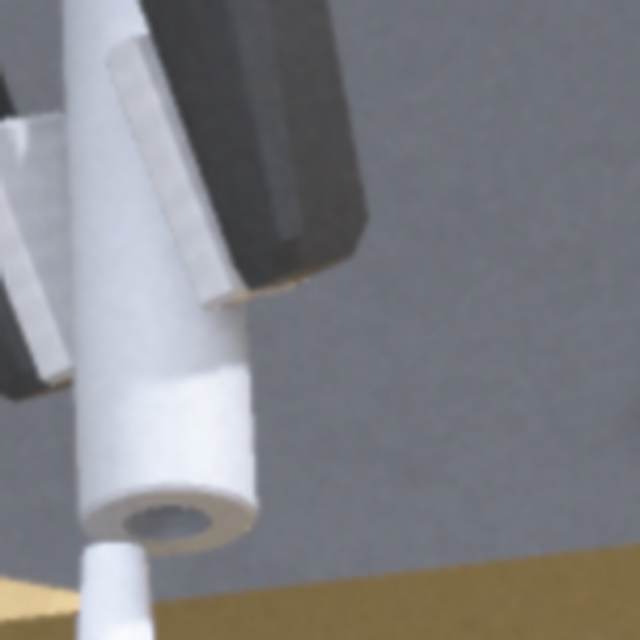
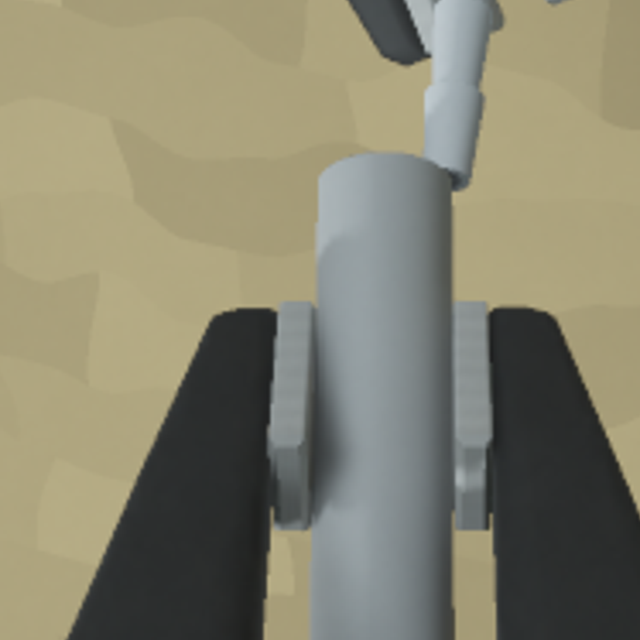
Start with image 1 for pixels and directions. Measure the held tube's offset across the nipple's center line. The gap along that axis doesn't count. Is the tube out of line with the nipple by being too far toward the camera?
Yes
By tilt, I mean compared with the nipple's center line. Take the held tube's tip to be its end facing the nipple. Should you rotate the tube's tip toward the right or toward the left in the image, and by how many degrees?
Toward the left, 2°
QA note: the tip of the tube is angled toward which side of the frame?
Right
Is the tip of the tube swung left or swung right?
It's swung right.
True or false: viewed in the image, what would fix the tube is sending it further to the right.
False
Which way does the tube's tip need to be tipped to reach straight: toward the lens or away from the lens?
Away from the lens, by 6°.
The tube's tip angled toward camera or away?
toward
